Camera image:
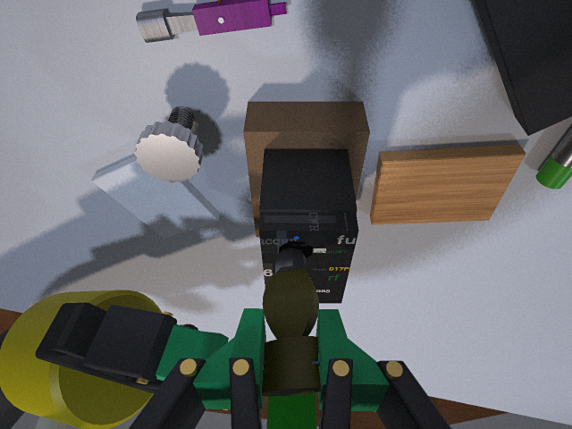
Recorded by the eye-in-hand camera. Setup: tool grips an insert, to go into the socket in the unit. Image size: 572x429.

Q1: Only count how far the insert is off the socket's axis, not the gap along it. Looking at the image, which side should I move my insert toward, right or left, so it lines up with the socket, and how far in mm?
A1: Right, 2.0 mm
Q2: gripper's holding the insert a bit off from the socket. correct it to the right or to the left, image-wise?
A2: to the right
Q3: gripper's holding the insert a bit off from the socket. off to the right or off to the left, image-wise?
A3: to the left
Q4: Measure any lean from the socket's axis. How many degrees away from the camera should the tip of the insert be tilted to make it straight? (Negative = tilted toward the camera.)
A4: -2°
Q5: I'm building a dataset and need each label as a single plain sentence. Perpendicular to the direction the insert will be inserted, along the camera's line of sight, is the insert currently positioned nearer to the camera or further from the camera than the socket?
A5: It is positioned further from the camera.
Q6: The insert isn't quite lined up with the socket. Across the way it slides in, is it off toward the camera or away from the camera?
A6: away
